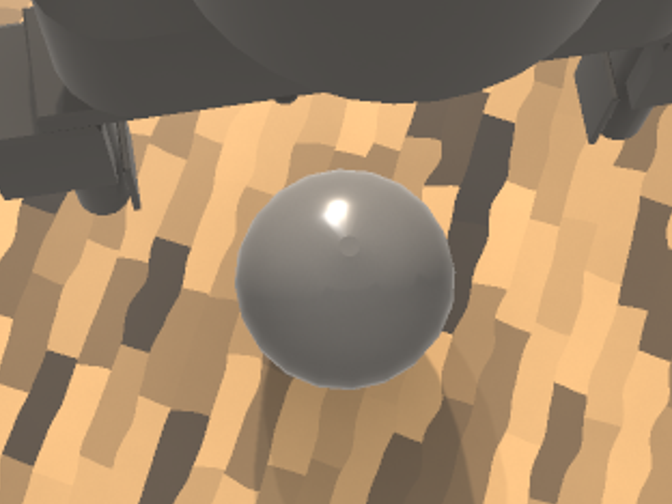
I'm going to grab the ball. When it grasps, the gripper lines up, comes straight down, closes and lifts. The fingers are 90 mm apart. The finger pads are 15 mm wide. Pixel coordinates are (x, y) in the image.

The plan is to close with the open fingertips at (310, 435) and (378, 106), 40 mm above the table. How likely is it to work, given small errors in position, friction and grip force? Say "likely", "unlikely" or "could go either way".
could go either way
